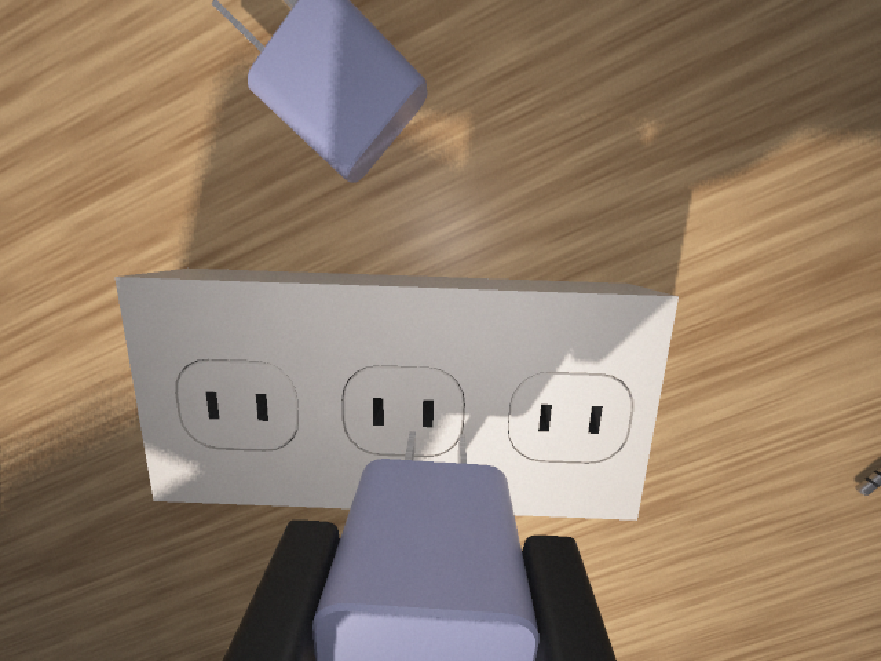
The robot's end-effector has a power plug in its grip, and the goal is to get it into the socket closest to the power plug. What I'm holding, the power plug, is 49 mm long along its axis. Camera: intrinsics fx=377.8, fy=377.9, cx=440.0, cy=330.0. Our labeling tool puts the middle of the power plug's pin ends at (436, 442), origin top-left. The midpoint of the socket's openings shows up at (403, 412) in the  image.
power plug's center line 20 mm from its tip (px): (433, 499)
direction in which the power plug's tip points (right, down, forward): [0.03, -0.31, 0.95]
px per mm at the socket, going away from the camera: 3.6
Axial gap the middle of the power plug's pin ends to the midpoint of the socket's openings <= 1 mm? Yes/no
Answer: yes
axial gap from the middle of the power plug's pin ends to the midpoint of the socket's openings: 0 mm
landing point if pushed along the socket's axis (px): (436, 441)
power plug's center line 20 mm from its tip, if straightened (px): (434, 493)
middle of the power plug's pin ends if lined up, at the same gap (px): (403, 413)
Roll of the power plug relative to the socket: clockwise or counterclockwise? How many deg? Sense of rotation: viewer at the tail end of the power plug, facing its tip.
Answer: 1° clockwise
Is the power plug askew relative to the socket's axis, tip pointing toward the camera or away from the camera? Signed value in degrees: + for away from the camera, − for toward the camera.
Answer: -4
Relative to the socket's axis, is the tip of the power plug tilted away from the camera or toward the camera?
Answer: toward
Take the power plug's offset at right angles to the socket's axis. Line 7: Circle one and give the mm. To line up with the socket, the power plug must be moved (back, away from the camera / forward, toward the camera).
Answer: Forward, toward the camera, 7 mm
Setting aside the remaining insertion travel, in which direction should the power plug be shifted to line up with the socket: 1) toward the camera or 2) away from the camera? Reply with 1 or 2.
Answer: 1
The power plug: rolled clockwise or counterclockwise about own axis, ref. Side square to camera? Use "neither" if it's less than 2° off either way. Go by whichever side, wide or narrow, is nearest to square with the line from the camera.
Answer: neither
